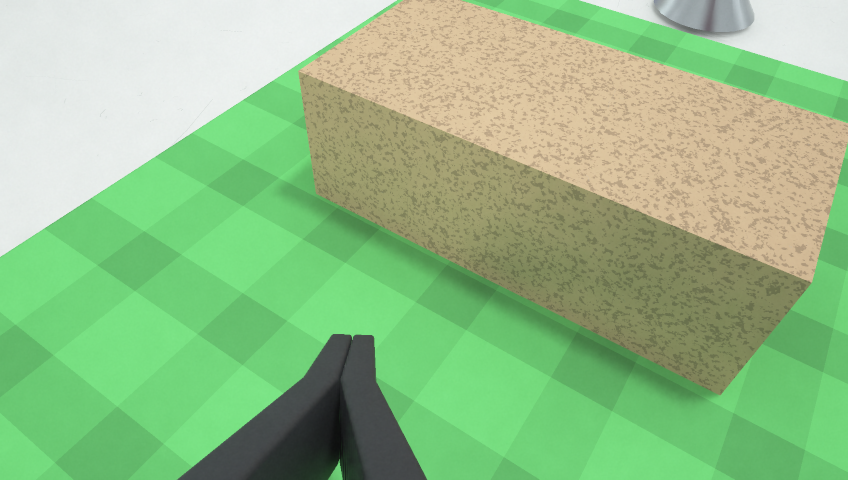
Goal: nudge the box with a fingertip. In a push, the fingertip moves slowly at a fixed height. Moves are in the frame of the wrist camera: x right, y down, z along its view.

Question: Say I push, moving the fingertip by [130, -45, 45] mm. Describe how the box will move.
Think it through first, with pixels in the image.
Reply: The push goes from [352, 374] to [821, 184].
In the image, it goes mostly right.
The center of mass is at [550, 163]. Projected to the push's height, it's at [559, 125].
The push's line passes below the center of mass.
Pushing right, below the center of mass, turns it counterclockwise.
Answer: It slides, and turns counterclockwise by about 30° (seen from above).

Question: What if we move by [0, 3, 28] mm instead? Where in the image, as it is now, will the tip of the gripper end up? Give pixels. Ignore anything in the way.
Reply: [365, 360]

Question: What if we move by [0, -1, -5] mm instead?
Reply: [349, 376]

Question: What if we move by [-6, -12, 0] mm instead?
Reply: [323, 320]

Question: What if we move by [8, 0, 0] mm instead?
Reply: [391, 374]
